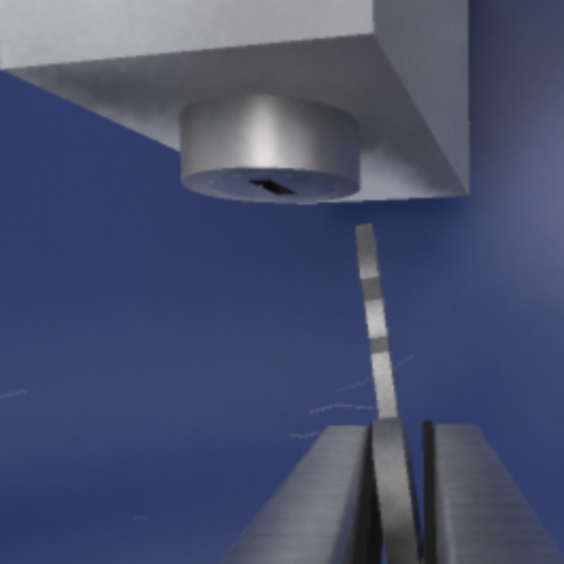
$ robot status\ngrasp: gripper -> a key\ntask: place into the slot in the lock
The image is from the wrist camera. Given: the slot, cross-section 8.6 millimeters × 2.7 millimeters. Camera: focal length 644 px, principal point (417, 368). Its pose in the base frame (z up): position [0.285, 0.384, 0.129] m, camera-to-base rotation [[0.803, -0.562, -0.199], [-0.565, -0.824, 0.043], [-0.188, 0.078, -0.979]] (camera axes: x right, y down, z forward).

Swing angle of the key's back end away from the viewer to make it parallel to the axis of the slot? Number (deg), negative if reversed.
14
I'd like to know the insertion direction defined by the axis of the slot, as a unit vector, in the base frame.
[0.57, 0.82, 0.00]
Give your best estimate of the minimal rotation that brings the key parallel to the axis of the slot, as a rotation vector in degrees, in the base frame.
[9, -6, -10]
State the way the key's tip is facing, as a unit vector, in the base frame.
[0.41, 0.89, -0.19]
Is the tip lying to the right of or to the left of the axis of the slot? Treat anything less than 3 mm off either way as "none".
Right
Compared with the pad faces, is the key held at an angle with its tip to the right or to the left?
Left
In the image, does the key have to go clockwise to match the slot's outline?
No.
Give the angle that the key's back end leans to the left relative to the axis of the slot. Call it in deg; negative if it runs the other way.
-5
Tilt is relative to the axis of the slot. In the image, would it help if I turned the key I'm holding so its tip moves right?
Yes
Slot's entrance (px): (273, 187)
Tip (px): (364, 228)
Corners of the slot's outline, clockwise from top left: (245, 180), (269, 178), (298, 193), (277, 194)
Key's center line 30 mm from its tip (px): (399, 490)
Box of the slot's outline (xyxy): [245, 178, 298, 194]
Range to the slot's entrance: 7.7 cm
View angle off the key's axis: 69°
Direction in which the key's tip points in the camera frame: [-0.14, -0.98, 0.14]
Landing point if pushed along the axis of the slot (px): (364, 188)
